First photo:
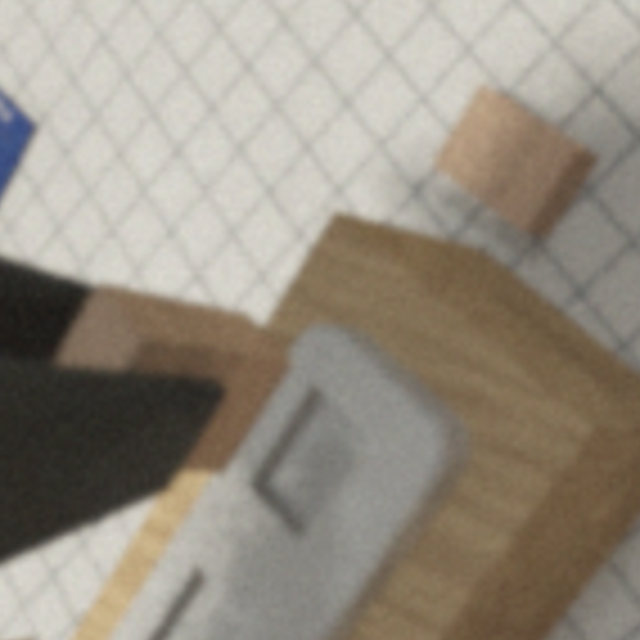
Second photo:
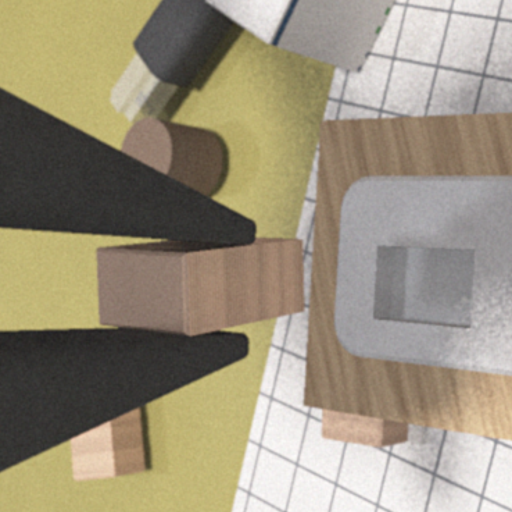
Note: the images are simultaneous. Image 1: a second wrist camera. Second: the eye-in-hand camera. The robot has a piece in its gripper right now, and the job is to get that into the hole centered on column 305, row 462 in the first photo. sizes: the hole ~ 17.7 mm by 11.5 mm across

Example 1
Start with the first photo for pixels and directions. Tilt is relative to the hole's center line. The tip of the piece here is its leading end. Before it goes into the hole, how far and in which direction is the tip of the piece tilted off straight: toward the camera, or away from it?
6° toward the camera

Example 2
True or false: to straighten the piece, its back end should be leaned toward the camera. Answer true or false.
true

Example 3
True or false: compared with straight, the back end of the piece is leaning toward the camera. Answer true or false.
false

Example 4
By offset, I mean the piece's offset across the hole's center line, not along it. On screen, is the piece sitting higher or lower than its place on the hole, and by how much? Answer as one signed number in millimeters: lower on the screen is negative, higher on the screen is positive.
+8.5 mm

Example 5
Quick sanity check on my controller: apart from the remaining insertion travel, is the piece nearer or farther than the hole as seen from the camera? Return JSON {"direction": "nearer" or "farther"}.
{"direction": "nearer"}

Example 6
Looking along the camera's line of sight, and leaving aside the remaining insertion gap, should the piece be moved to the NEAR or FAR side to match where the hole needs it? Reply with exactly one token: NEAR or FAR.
FAR

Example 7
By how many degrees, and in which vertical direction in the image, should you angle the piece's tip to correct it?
4° up

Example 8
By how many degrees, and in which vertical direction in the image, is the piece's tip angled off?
4° down
